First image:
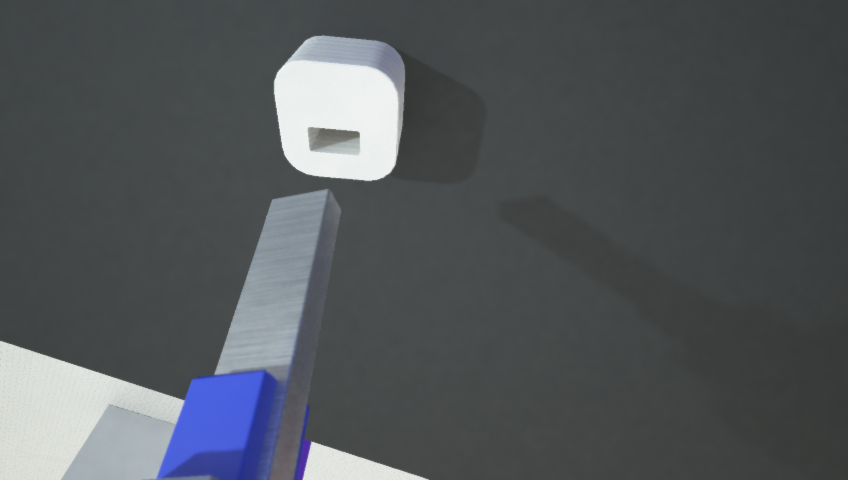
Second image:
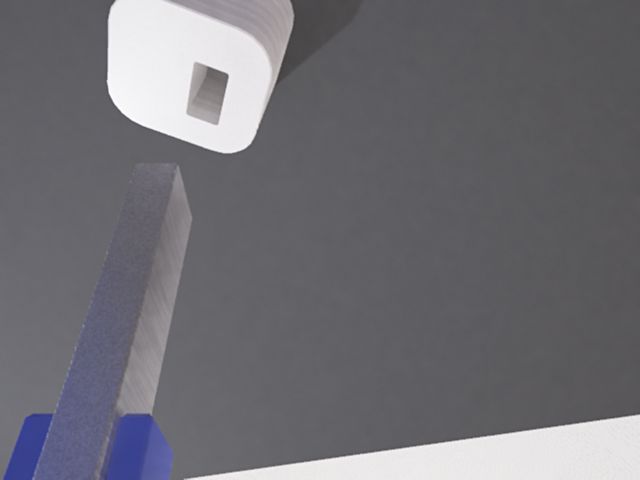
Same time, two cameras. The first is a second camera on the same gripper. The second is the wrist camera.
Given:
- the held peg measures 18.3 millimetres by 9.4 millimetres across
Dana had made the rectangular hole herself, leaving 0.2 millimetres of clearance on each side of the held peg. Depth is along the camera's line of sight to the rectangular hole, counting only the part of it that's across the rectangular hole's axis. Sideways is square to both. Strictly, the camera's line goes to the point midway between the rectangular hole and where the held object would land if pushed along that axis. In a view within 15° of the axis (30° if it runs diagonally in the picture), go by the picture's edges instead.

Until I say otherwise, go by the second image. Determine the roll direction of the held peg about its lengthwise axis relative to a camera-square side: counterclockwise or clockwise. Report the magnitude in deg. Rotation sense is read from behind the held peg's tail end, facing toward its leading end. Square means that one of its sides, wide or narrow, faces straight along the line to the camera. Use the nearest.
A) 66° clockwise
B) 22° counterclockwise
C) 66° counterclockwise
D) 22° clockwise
B
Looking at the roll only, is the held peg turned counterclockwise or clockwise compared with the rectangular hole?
counterclockwise
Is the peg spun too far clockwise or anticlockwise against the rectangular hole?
anticlockwise
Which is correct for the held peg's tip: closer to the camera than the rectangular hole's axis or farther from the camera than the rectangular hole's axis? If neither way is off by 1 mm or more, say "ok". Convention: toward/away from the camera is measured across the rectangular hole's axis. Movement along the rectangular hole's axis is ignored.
ok
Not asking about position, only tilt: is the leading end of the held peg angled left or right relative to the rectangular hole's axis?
left
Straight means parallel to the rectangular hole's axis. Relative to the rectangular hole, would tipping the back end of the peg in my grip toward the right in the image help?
No
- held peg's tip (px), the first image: [307, 202]
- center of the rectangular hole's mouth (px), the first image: [334, 141]
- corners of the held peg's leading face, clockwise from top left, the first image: [276, 198], [328, 188], [338, 207], [288, 216]
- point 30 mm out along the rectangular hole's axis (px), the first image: [315, 187]
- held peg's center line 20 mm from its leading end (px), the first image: [294, 255]
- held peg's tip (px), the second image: [166, 190]
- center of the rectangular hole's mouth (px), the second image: [206, 95]
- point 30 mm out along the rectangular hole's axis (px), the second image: [168, 167]
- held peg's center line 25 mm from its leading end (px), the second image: [143, 276]
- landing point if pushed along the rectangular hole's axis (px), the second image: [211, 99]
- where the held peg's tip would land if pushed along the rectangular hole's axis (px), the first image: [332, 145]
